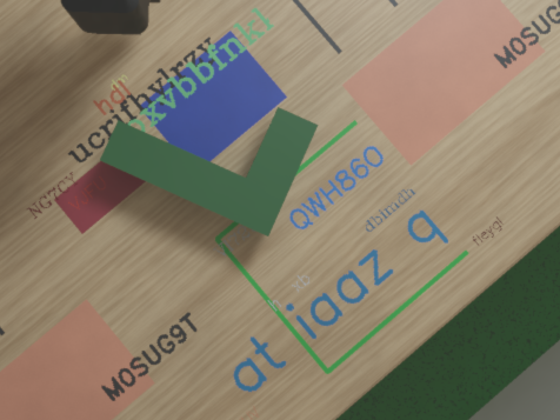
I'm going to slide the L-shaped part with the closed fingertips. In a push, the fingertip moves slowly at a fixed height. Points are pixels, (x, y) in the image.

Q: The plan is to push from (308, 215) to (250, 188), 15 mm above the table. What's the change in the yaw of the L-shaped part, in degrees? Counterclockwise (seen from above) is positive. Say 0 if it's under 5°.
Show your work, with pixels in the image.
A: In the image, it goes mostly left.
The center of mass is at (219, 171).
The push's line passes through the center of mass.
Pushing left, through the center of mass, slides it with almost no turn.
Answer: 0
